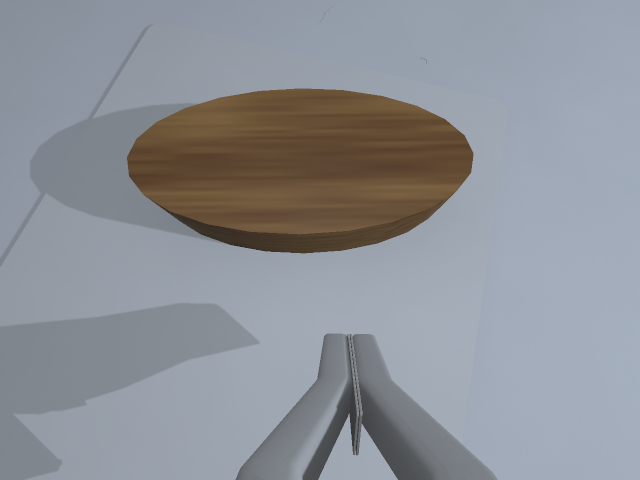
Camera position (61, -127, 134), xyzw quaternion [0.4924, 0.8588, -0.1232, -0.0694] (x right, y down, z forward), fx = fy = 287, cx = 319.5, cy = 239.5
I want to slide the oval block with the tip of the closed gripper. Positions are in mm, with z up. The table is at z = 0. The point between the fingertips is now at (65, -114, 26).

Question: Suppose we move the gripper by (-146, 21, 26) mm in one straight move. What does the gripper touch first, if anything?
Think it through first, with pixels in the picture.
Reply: Path of the gripper's tip: (348, 352) to (591, 31)
Height above the table: 26 mm to 52 mm
Nothing is in the way.
Answer: Nothing

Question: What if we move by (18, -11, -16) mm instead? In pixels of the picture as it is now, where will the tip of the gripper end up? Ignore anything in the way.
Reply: (298, 374)
